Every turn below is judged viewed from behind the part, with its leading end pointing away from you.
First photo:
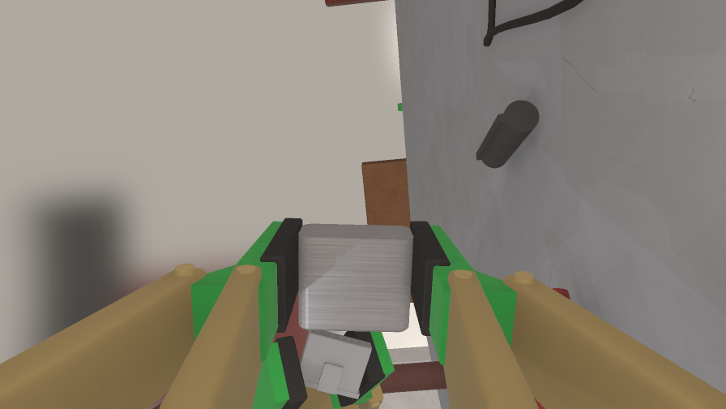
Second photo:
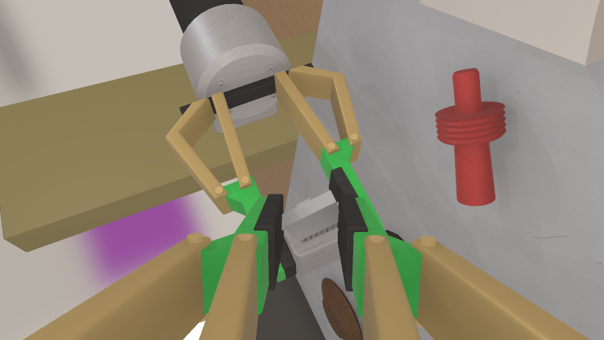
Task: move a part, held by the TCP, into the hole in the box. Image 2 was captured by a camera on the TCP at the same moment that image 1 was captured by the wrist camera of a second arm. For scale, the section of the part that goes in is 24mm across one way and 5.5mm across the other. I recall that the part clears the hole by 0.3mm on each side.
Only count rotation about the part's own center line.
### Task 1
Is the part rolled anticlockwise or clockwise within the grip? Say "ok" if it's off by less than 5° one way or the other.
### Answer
anticlockwise
